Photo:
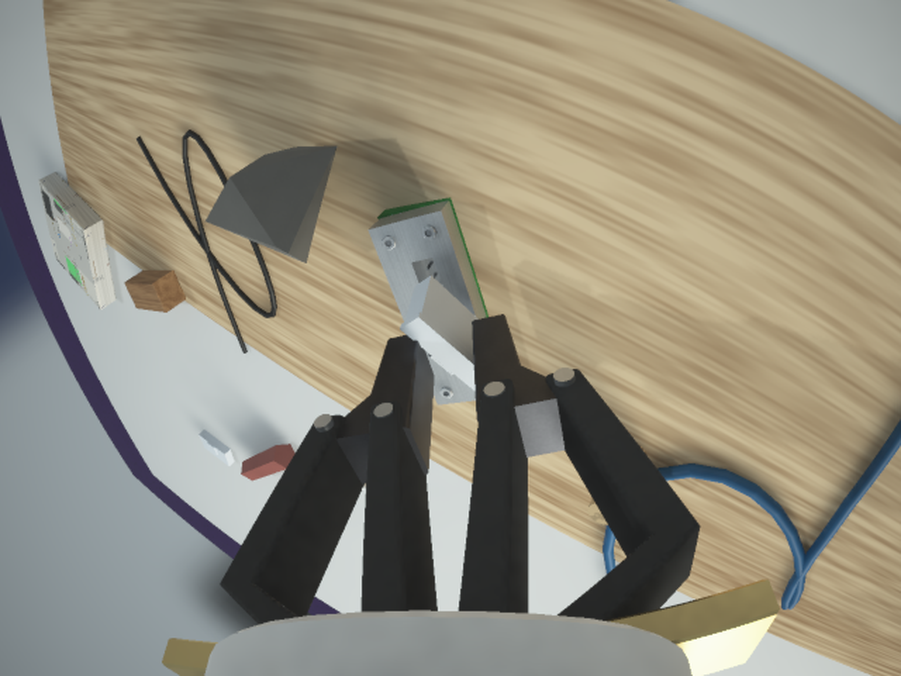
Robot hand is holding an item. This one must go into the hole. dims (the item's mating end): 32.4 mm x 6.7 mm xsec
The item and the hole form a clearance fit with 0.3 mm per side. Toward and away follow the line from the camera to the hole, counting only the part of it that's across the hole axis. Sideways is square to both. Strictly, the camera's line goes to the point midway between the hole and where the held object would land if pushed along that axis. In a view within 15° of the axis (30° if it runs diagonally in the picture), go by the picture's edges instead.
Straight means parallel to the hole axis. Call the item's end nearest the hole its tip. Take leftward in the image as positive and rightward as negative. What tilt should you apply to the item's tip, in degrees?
-9°

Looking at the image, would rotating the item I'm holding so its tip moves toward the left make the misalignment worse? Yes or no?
Yes

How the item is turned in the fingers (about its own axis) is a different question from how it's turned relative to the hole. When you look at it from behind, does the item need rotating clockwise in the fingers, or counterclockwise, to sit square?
clockwise

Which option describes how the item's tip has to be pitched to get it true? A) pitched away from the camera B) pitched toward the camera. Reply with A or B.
A

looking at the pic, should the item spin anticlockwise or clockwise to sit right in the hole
clockwise

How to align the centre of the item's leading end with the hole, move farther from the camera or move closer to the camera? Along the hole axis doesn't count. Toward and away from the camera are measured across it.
Farther
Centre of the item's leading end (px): (460, 314)
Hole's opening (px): (438, 306)
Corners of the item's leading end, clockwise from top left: (414, 285), (431, 274), (502, 340), (485, 349)
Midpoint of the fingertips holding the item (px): (452, 350)
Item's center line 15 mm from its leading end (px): (454, 349)
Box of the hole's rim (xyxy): [411, 257, 464, 350]
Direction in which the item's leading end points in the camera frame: [0.12, -0.71, 0.70]
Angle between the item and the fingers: 12°
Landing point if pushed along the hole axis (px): (465, 301)
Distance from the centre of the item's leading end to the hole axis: 9.0 mm
